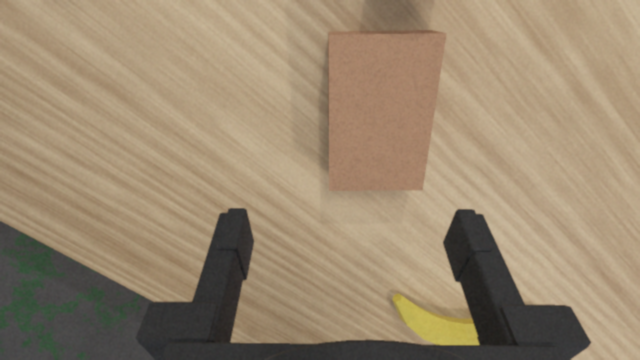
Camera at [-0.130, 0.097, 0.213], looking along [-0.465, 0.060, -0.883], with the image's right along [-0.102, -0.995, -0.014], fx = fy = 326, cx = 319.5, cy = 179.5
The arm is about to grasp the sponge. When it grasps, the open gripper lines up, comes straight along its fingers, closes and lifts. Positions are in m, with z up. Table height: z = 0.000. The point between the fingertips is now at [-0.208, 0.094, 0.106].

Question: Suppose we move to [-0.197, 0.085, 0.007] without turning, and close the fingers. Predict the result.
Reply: A finger hits the sponge on the way in.
